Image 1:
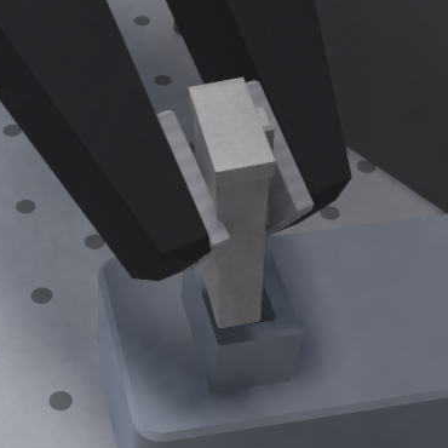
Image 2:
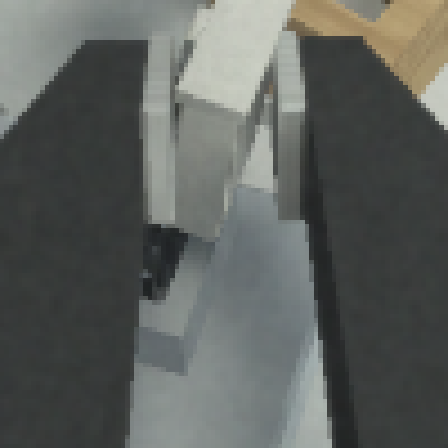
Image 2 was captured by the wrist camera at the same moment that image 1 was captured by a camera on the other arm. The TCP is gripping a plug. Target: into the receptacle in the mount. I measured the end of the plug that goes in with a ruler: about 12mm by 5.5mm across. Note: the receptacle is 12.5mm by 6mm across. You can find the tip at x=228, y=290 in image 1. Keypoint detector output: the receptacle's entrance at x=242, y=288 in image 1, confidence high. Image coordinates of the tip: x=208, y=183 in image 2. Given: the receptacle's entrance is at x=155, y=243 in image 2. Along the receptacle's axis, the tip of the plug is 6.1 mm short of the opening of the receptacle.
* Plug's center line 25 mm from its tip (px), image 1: x=229, y=136
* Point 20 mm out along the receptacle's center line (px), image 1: x=264, y=175
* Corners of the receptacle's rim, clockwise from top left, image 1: x=210, y=258, x=251, y=252, x=277, y=319, x=233, y=326
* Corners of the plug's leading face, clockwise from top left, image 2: x=203, y=125, x=254, y=144, x=214, y=244, x=160, y=224
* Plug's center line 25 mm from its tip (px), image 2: x=237, y=48
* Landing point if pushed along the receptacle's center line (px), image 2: x=209, y=211
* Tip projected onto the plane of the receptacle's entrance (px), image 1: x=223, y=320
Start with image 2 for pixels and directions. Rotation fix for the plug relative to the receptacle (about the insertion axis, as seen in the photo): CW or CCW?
CCW
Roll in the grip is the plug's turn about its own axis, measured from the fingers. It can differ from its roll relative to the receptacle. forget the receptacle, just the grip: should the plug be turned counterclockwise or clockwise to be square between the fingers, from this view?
counterclockwise
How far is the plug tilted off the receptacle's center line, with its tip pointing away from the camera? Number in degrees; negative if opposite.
+2
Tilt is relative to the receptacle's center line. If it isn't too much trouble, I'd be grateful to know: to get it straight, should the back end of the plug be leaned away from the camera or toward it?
Away
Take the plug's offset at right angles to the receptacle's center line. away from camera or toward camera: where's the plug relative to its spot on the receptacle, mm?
away from camera, 3.2 mm
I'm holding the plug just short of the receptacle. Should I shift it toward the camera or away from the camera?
I should shift it toward the camera.
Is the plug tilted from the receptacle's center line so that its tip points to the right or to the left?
Left
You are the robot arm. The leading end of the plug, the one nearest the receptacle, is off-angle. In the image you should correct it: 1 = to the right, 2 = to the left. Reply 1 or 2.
1
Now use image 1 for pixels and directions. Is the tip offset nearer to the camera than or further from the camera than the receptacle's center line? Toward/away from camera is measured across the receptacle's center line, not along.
Nearer
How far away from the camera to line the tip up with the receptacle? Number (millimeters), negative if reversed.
+6.3
